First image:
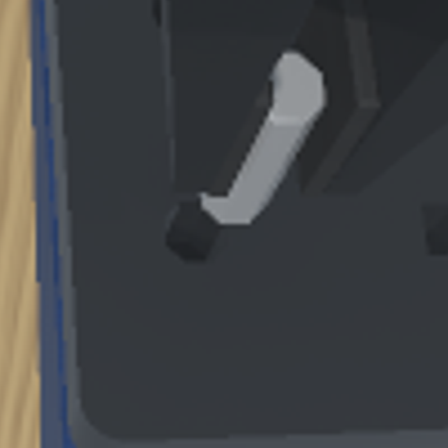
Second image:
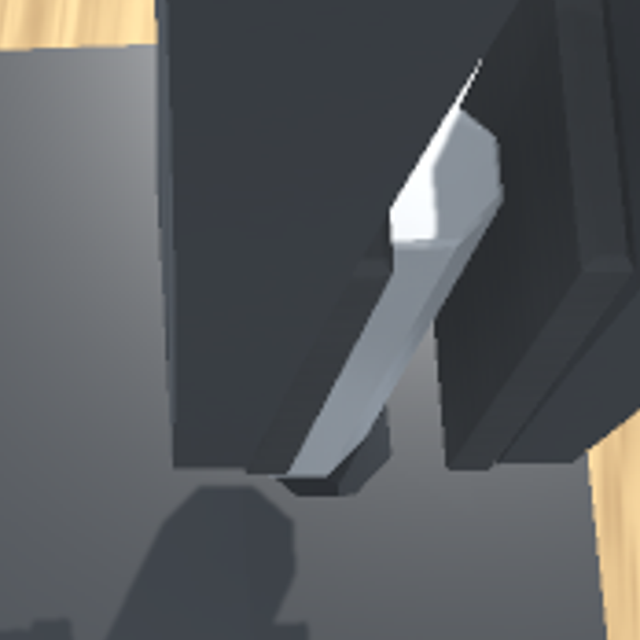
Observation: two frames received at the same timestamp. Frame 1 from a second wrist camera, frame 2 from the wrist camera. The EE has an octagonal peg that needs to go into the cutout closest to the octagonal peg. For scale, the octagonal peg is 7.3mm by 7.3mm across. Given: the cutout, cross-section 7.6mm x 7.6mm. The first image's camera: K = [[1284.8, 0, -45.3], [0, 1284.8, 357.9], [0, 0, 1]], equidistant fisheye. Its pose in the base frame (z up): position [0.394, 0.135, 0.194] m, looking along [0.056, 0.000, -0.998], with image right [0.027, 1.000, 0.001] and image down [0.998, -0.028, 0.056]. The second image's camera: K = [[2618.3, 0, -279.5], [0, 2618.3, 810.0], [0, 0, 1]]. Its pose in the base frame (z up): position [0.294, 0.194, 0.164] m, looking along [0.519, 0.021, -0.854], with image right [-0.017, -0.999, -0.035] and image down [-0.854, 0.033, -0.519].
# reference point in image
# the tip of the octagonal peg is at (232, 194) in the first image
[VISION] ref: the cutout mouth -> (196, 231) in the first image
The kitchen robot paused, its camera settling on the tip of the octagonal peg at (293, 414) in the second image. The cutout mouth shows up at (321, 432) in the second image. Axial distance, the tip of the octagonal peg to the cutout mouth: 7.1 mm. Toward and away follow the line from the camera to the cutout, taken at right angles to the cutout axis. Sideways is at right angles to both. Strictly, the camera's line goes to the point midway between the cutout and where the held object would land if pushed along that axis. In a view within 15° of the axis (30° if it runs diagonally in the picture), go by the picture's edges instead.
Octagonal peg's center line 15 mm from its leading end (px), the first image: (259, 139)
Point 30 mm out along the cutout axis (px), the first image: (249, 117)
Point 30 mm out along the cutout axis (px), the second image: (451, 190)
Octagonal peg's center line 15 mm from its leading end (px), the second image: (354, 292)
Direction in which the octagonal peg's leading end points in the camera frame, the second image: [0.02, 0.24, 0.97]
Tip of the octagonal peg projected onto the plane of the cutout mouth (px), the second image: (270, 461)
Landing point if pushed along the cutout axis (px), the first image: (220, 217)

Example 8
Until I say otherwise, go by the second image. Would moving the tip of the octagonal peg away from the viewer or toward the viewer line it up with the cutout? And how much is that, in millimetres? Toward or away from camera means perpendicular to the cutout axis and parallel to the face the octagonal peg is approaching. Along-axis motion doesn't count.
2.9 mm away

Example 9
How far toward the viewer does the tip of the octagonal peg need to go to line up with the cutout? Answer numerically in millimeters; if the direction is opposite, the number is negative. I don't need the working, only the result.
-2.9
